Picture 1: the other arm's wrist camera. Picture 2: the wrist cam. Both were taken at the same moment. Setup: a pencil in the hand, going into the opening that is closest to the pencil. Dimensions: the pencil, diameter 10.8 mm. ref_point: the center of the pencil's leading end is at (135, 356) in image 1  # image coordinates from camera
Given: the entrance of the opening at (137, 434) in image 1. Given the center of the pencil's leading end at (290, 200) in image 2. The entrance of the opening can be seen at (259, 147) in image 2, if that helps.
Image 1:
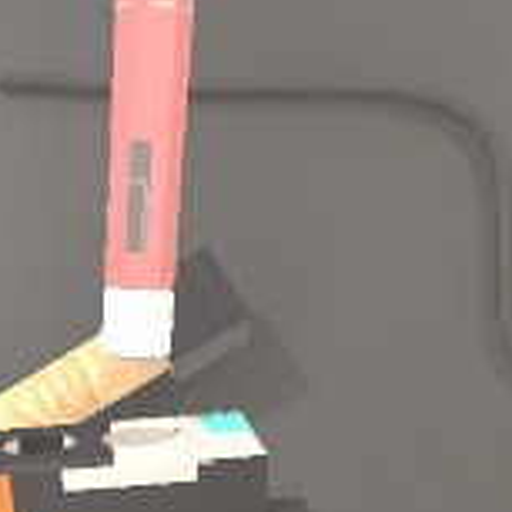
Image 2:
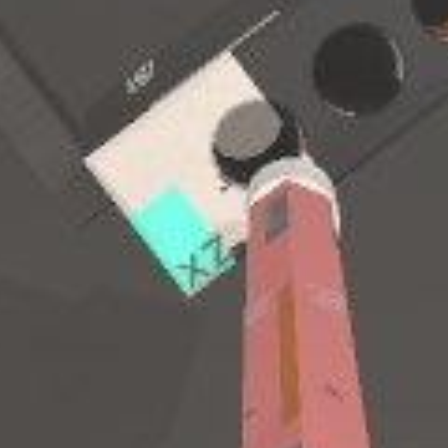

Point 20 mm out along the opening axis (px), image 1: (129, 304)
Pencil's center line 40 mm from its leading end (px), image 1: (151, 74)
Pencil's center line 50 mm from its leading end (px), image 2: (299, 340)
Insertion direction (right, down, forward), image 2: [-0.13, -0.05, 0.99]
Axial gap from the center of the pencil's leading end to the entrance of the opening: 11.1 mm
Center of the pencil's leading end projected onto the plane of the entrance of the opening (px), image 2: (280, 184)
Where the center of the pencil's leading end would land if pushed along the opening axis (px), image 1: (139, 424)
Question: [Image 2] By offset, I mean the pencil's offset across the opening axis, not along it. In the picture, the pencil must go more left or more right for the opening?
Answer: More left
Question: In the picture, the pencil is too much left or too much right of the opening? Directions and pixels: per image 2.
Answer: Too much right
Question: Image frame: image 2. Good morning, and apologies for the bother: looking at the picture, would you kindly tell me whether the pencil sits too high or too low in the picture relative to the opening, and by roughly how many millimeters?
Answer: Too low, by 4.7 mm
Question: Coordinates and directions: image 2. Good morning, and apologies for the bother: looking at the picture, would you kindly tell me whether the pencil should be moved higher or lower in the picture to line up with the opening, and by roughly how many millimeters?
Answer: Higher, by 4.7 mm
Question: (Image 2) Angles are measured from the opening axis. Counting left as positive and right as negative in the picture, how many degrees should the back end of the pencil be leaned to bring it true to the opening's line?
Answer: -5°
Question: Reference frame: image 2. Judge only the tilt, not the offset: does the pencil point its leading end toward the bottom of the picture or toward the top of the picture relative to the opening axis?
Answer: Up
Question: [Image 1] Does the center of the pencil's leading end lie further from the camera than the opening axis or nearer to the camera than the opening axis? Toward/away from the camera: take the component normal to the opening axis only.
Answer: Further
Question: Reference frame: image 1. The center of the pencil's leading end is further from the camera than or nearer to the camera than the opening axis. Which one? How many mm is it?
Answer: Further, 5.4 mm
